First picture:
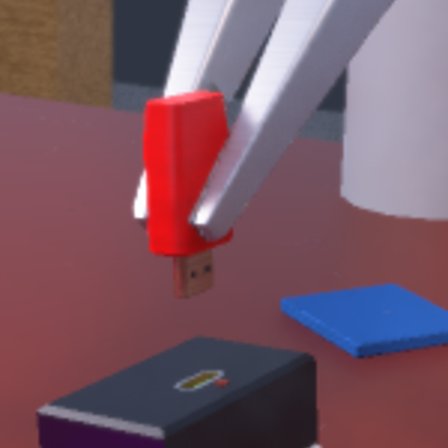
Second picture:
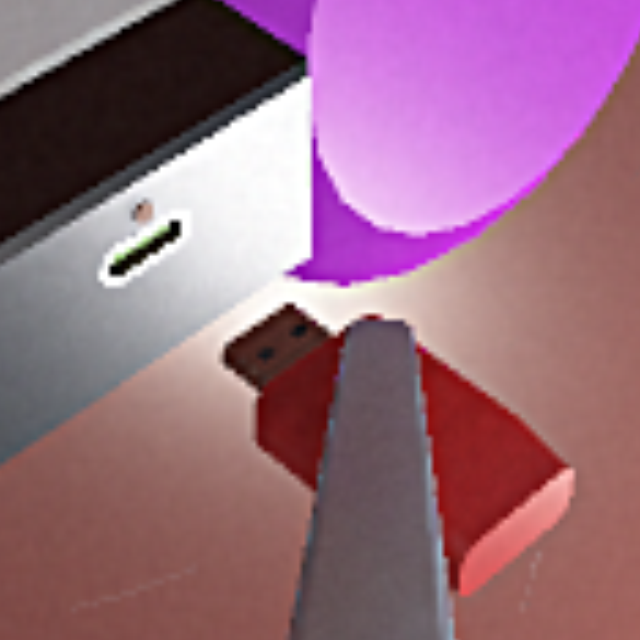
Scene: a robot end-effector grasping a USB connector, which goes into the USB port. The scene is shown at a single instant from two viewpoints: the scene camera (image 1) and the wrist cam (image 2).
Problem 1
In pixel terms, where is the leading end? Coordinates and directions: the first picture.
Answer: [194, 292]
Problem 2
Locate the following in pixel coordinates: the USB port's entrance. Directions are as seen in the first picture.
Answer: [199, 380]
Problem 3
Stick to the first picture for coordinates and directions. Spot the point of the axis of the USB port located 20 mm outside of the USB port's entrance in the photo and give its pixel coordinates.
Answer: [192, 252]
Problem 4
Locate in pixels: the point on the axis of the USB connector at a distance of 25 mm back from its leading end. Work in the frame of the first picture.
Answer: [186, 124]
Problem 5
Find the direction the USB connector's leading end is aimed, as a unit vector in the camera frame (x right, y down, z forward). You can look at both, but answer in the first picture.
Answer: [0.04, 0.95, 0.31]
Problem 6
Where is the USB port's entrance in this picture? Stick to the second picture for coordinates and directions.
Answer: [145, 247]
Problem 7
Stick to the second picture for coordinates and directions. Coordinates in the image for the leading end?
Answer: [256, 332]
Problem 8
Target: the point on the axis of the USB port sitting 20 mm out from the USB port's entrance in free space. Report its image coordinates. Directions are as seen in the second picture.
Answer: [306, 372]
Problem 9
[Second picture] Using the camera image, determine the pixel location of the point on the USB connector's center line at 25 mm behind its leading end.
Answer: [479, 503]
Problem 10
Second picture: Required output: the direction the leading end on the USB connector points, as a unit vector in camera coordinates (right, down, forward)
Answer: [-0.71, -0.54, 0.46]
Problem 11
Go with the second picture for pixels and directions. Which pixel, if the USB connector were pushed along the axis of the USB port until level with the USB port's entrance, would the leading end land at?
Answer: [146, 246]
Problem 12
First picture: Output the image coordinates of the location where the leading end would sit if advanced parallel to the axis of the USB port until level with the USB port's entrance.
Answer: [199, 380]
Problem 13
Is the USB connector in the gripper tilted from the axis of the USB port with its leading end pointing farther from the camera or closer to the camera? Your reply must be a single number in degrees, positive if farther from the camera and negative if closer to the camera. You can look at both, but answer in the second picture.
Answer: 0.4
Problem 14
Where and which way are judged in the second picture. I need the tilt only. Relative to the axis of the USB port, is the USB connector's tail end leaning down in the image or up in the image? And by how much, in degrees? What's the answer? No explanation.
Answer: up, 0.2°
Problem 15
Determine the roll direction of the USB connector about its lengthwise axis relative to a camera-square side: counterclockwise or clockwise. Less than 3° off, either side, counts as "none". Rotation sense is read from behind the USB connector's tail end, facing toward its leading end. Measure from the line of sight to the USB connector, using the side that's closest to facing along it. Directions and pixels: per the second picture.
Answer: clockwise
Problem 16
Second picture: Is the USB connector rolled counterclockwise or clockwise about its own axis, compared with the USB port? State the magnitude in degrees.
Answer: 0.0°
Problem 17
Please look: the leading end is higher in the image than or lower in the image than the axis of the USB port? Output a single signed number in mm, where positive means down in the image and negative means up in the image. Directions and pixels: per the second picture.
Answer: -0.1
